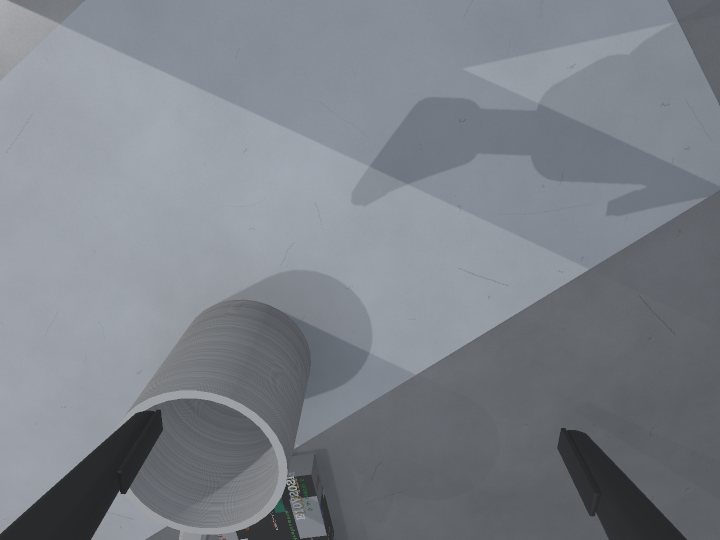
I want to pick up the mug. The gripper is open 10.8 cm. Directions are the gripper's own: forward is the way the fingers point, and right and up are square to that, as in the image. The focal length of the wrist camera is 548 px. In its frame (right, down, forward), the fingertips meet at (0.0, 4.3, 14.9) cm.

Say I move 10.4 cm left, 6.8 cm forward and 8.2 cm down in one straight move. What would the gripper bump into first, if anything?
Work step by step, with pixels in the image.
Path of the gripper's tip: (359, 428) to (122, 477)
Height above the table: 13.8 cm to 7.0 cm
After 11.9 cm, a finger hits the mug at (285, 475).
Answer: The mug

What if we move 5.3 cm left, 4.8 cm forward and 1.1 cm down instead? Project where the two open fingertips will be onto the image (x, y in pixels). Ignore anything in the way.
(67, 358) and (364, 371)

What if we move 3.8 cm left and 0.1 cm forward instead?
(24, 411) and (417, 429)

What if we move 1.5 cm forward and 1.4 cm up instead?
(175, 347) and (549, 363)

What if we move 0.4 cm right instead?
(177, 420) and (573, 438)
